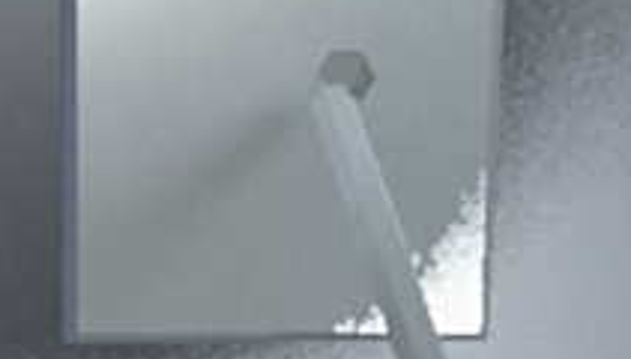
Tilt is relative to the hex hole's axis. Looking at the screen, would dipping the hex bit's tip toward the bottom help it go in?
Yes

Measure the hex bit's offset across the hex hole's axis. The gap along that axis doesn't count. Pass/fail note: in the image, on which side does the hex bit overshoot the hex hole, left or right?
Left

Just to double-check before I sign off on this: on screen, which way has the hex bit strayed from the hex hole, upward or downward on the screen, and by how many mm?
Downward, 1 mm

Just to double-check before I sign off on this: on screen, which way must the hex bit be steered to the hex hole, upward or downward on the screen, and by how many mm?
Upward, 1 mm
